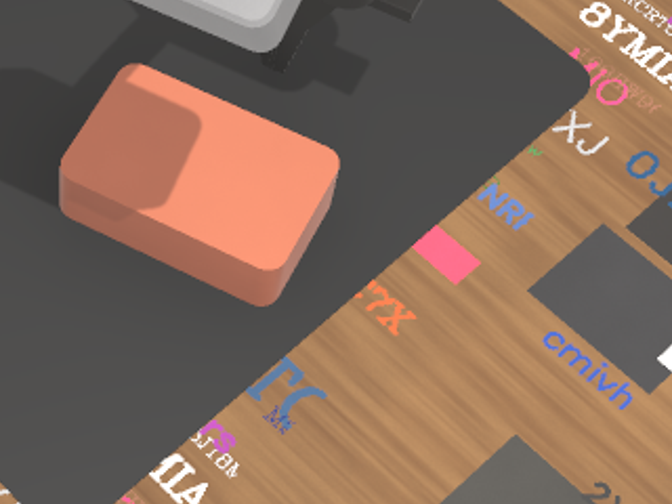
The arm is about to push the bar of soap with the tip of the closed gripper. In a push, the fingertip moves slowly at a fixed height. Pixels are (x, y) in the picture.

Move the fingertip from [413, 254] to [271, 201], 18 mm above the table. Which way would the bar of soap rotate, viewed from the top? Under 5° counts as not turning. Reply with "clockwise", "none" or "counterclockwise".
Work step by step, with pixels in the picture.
In the picture, it goes mostly left.
The center of mass is at [197, 183]. Projected to the push's height, it's at [198, 174].
The push's line passes through the center of mass.
Pushing left, through the center of mass, slides it with almost no turn.
Answer: none
